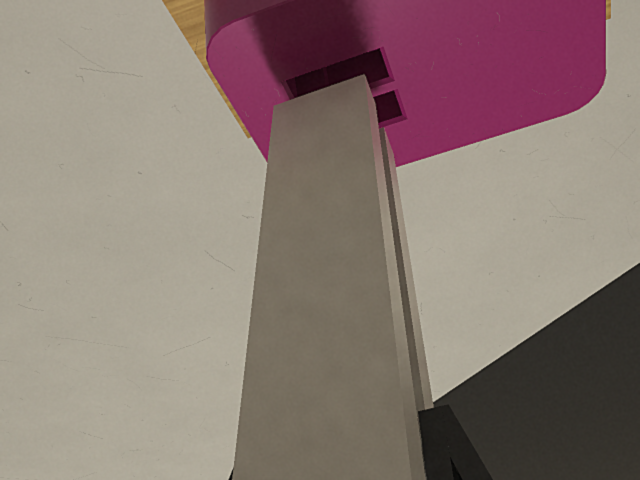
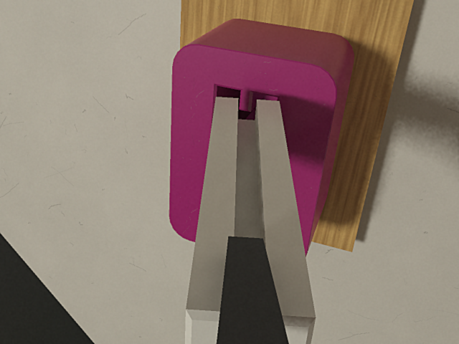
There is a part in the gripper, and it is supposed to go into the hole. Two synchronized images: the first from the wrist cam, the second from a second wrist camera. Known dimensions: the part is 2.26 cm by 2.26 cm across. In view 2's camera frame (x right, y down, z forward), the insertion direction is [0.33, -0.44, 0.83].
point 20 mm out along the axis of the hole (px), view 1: (358, 158)
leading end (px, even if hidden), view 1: (334, 128)
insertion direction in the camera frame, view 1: [-0.12, -0.80, 0.58]
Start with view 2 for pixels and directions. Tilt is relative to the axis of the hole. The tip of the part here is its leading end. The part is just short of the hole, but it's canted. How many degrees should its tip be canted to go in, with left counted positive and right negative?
-18°
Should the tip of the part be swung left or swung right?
It should be swung right.
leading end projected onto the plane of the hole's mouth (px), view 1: (328, 94)
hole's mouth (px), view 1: (346, 101)
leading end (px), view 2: (245, 126)
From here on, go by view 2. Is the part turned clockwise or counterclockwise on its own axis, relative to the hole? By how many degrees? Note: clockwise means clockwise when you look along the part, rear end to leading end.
1° counterclockwise
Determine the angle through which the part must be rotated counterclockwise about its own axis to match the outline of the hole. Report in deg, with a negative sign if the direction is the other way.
-1
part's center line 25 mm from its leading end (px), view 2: (245, 157)
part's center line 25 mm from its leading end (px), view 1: (336, 184)
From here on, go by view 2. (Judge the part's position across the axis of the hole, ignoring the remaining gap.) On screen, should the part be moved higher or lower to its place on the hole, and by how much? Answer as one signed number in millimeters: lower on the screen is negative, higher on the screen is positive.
-3.2 mm
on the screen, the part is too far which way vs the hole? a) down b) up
b
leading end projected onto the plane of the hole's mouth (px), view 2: (254, 115)
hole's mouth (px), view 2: (243, 121)
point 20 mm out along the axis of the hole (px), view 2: (226, 141)
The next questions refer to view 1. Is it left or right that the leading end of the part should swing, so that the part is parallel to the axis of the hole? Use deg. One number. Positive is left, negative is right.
4
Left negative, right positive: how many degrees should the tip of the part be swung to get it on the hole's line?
-4°
